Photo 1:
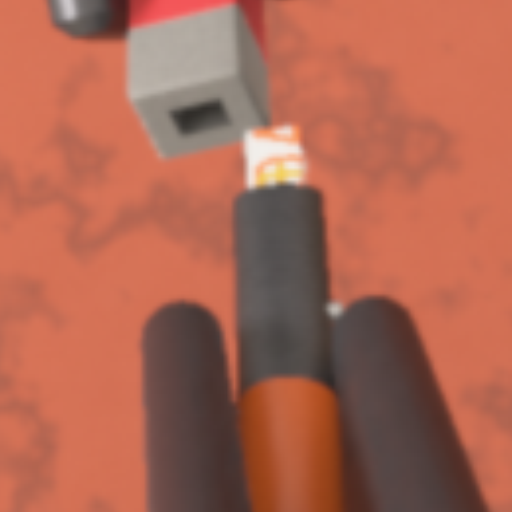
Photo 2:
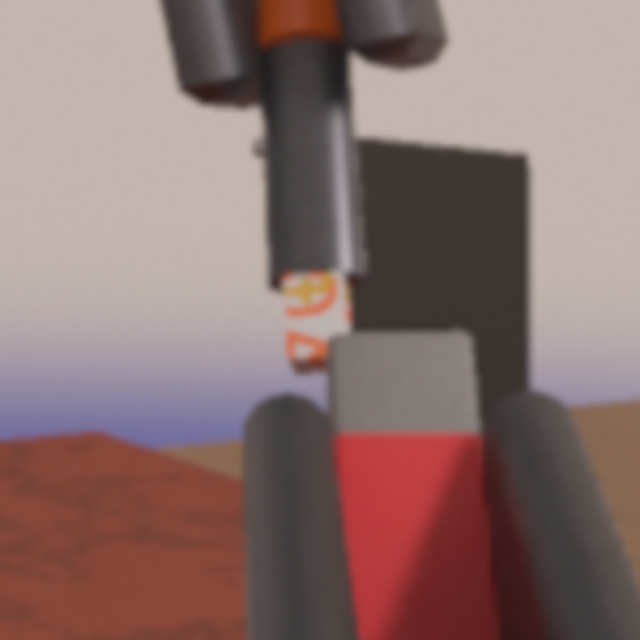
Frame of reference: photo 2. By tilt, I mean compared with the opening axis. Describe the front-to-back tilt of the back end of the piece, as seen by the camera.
Leaning toward the camera
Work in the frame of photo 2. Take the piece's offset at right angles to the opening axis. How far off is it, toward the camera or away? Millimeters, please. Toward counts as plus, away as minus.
-2.6 mm
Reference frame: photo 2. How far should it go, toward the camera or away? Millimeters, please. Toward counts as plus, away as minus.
+2.6 mm
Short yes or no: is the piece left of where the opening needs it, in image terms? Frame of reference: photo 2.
Yes
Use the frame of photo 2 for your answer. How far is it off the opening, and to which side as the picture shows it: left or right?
4.7 mm to the left
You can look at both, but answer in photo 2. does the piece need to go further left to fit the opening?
no
